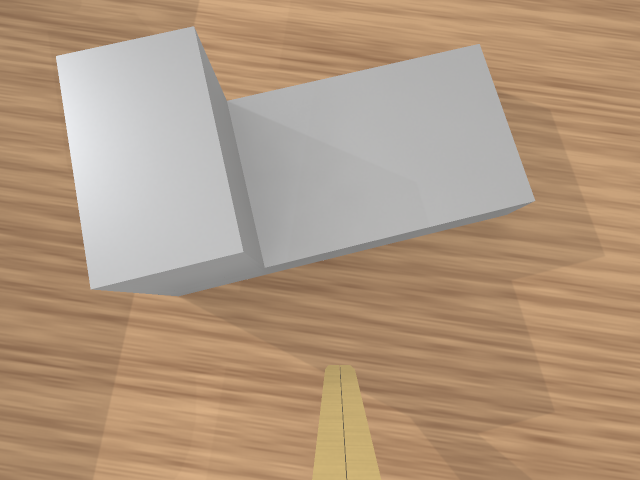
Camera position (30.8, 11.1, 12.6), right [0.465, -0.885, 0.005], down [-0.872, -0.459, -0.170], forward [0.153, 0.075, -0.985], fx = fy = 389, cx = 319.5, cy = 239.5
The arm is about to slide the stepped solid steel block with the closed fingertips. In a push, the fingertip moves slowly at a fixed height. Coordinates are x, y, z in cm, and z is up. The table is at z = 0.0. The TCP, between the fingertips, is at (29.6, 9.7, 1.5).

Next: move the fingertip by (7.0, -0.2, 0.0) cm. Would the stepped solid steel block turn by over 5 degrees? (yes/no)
yes

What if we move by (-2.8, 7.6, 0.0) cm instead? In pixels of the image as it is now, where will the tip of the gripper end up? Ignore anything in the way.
(47, 330)

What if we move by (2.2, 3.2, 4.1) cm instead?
(250, 209)

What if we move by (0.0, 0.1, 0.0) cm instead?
(336, 368)

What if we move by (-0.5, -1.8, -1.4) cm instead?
(381, 407)

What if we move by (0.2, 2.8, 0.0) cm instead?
(253, 316)
